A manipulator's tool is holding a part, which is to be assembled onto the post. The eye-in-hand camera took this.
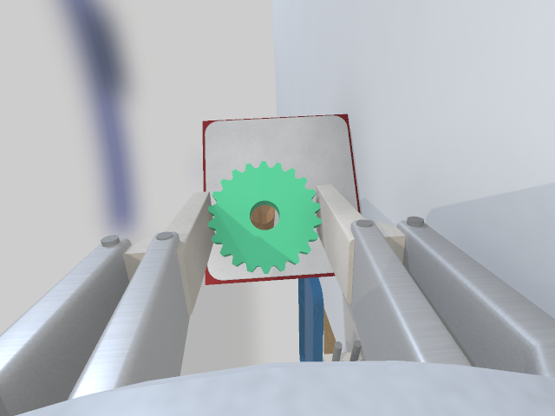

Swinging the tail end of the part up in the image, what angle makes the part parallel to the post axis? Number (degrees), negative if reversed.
0
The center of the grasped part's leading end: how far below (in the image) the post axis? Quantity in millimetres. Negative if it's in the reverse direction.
4.2
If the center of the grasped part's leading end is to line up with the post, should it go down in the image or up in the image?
up
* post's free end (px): (261, 210)
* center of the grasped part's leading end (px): (265, 218)
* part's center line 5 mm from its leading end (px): (264, 216)
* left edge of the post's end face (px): (248, 210)
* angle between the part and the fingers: 33°
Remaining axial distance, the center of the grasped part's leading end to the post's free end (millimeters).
Unclear from nearly end-on: about 0 to 8 mm. A look from the side would help.
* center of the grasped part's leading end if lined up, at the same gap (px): (261, 209)
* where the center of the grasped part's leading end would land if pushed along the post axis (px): (265, 220)
